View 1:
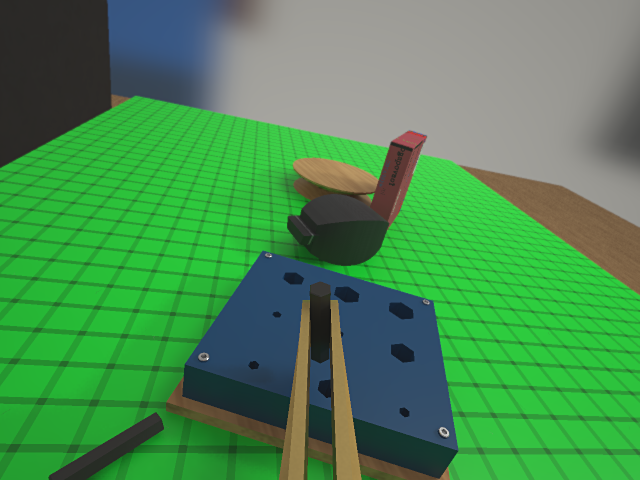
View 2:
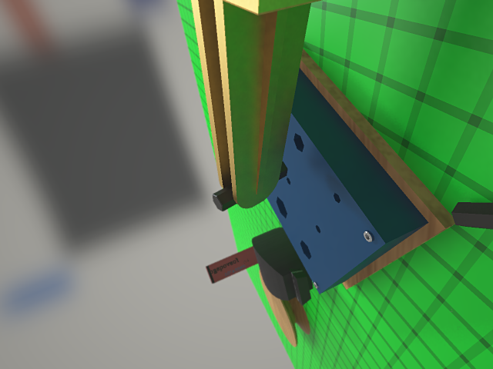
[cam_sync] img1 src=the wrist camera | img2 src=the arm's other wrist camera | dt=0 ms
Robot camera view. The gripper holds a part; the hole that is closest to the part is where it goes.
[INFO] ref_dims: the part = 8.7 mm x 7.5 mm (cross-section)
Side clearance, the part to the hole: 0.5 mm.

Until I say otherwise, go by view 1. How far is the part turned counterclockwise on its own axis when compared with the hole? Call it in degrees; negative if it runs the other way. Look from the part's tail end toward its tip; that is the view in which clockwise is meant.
+11
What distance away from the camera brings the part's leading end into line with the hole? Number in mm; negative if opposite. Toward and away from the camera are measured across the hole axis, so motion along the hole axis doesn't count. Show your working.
View 1: tip at (320, 355), hole at (328, 388)
View 2: tip at (282, 167), hole at (298, 142)
Let g be the gap along the axis, d the offset away from view 1's camera, and s the offset to the right in view 1
s ≈ -7.5 mm
In view 1 it looks 10.7 mm out along the axis: 0.67 g + 0.74 d + 0.03 s = 10.7
In view 2 it looks 10.8 mm out along the axis: 0.91 g + 0.37 d + 0.2 s = 10.8
Solving: g = 11.9 mm, d = 4.0 mm
Answer: -4.0
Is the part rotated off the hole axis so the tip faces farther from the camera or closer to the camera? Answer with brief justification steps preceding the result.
Tip at (320, 355)
30 mm back along its center line: (320, 301)
If it were straight, that would be at (338, 298)
The difference has a component of 6.9 px closer to the camera
At about 1.6 px/mm, that's 6.9 / 1.6 = 4.3 mm
Its tail end leans asin(4.3 / 30) = 8° that way, so its tip points farther from the camera
Answer: Farther
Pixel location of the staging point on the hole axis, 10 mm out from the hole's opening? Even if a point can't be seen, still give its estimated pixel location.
(334, 371)
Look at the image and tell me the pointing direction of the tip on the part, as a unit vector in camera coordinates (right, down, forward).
[0.00, 0.83, 0.56]
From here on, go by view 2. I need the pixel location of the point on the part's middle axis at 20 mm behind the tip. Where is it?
(248, 186)
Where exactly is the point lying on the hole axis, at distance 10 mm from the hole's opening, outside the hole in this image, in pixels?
(280, 149)
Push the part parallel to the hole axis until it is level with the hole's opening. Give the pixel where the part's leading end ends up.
(304, 159)
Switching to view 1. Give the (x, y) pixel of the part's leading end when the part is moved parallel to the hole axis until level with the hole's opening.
(313, 375)
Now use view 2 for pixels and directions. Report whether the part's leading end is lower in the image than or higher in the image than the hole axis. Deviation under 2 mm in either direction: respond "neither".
Lower
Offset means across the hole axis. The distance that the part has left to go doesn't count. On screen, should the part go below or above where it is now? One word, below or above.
above
